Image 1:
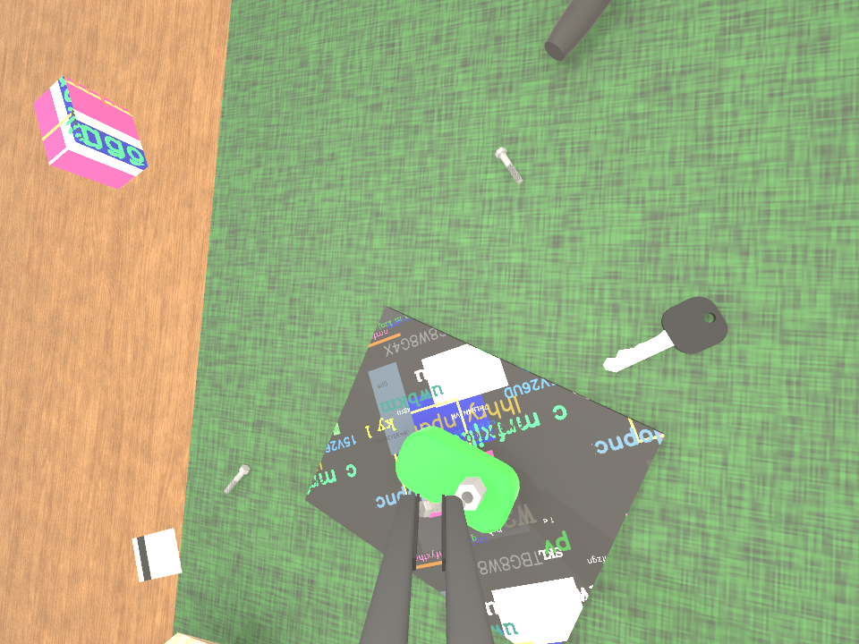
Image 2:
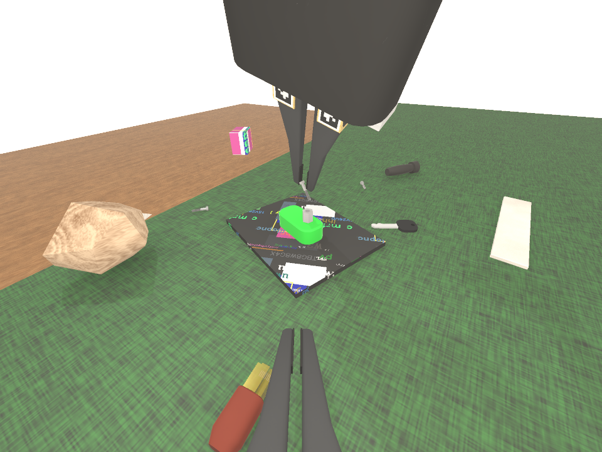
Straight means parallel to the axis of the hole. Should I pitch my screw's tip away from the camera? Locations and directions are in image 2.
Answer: Yes.
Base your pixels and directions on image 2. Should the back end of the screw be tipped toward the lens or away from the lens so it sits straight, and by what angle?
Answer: Toward the lens, 23°
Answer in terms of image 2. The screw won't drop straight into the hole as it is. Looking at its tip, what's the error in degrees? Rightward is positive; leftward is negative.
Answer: +24°
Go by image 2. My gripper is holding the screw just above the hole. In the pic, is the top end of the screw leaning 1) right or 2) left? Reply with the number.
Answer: 2
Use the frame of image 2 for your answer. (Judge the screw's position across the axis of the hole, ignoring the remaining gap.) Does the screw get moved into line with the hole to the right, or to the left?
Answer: left
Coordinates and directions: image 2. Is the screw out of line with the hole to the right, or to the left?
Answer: right
